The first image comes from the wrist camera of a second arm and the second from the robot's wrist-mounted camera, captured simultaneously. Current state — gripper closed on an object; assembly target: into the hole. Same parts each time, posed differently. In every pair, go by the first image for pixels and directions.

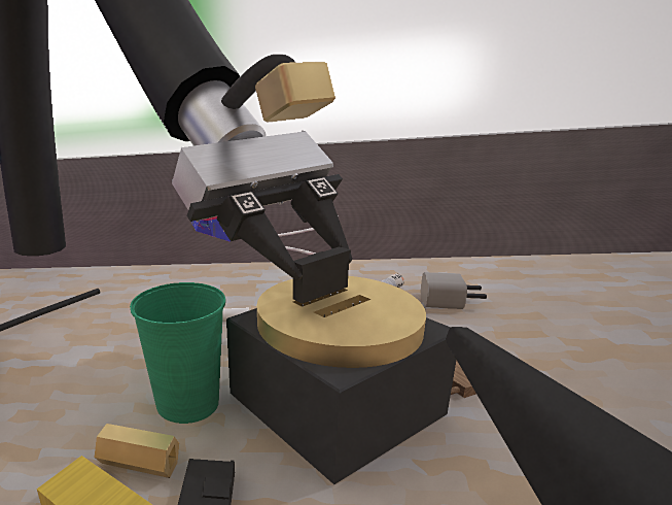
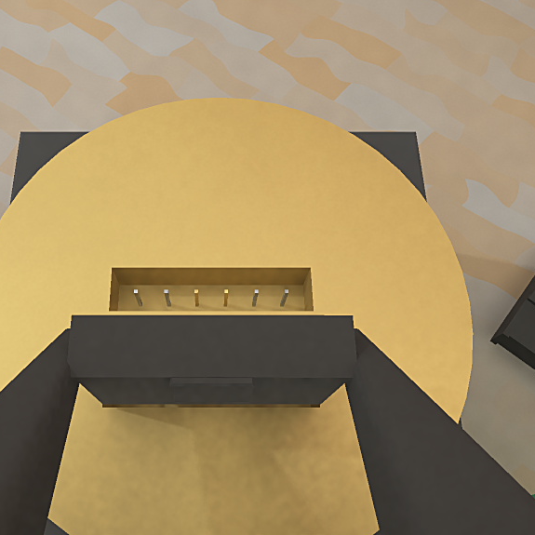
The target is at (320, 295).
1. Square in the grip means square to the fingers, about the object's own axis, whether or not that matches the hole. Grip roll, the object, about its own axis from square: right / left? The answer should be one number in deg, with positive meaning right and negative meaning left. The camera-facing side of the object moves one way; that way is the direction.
0
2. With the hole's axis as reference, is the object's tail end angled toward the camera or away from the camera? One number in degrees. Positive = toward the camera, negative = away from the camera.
0
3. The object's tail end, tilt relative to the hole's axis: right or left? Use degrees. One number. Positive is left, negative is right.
0
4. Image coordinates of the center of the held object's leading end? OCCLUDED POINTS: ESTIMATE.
(320, 293)

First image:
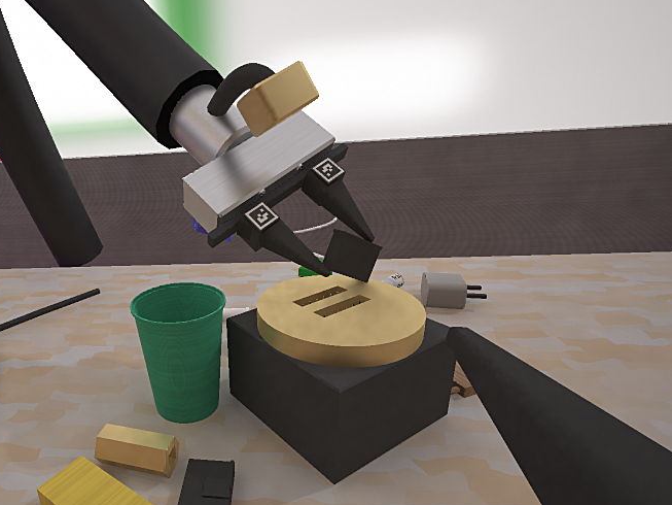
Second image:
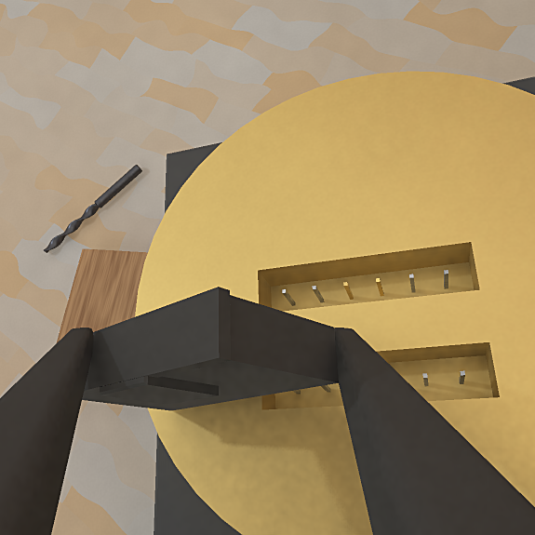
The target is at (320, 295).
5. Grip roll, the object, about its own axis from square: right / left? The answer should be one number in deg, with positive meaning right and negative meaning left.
0
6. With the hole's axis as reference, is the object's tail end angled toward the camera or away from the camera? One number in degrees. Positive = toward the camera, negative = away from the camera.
-20
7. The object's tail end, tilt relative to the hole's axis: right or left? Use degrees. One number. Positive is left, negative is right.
-18
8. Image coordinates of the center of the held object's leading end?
(344, 275)

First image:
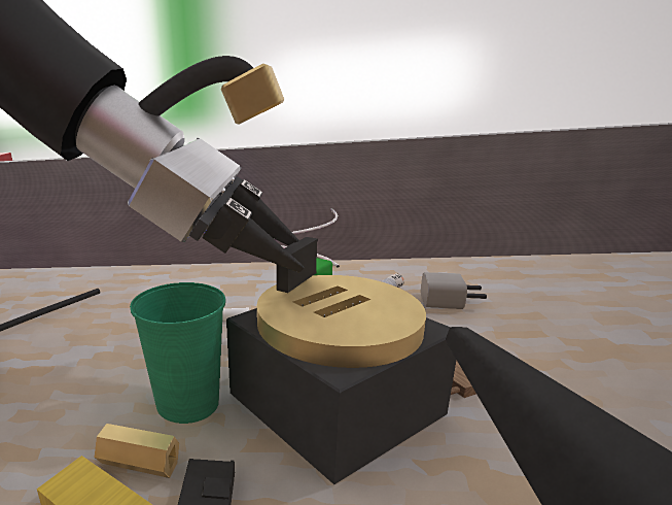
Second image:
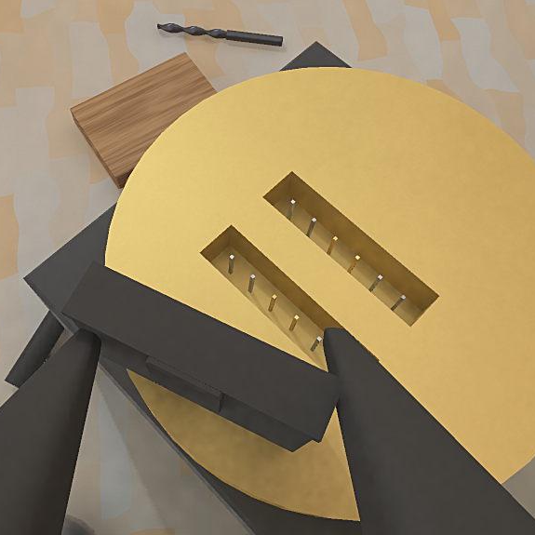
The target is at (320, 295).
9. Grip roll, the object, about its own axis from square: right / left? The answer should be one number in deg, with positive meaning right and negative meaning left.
-26
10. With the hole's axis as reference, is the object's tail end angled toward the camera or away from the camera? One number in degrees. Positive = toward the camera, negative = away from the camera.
0
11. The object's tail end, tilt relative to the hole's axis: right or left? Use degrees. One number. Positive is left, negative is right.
0
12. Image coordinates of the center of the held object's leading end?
(297, 281)

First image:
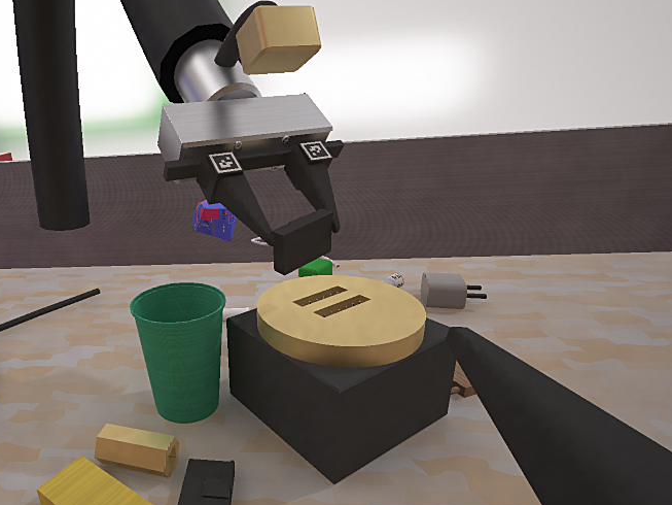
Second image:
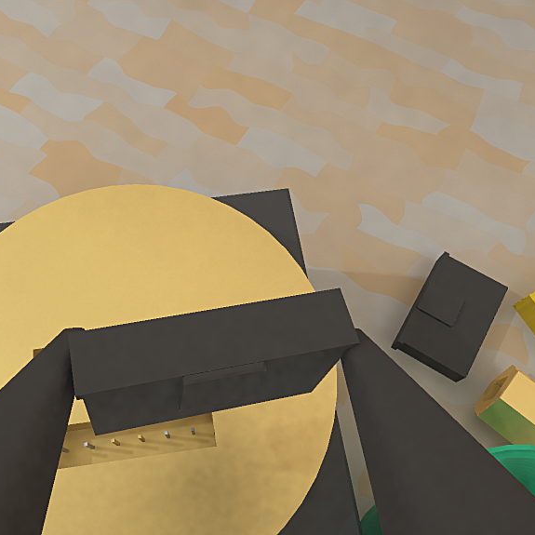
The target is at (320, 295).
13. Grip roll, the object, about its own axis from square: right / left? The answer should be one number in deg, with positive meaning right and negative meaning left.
+13
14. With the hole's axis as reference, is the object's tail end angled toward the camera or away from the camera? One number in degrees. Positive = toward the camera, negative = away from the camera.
+9
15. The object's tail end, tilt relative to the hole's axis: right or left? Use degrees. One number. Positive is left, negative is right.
+1
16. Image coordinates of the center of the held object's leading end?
(303, 261)

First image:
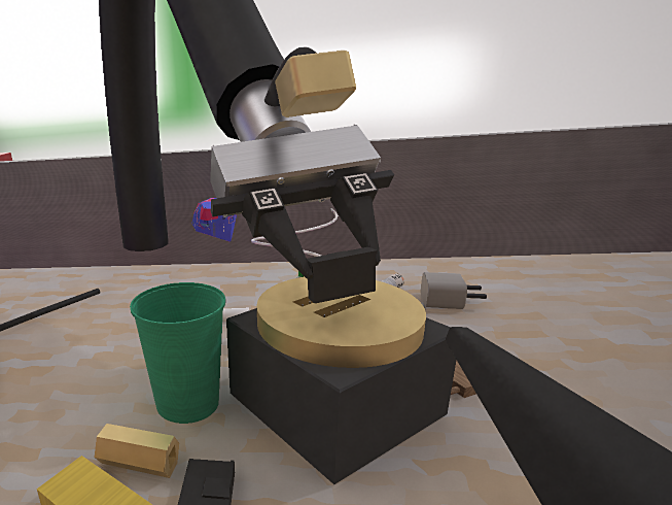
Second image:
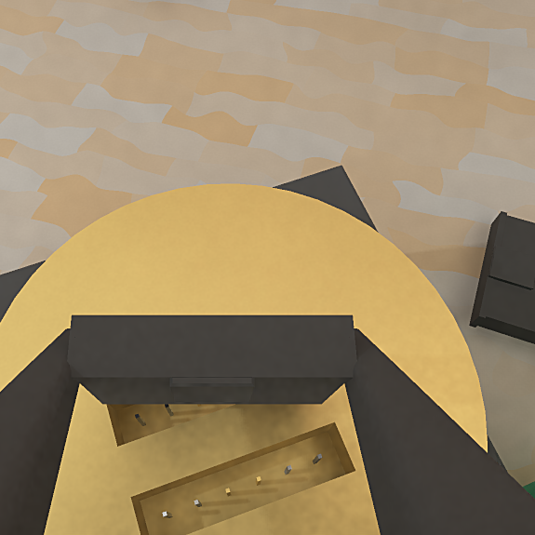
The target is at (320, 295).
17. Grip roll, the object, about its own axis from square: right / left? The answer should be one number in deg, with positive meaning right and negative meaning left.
0
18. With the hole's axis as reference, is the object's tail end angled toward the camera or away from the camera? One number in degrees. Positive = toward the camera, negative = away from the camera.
-1
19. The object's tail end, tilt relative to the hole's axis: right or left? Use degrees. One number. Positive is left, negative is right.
+4
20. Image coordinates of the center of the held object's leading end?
(341, 295)
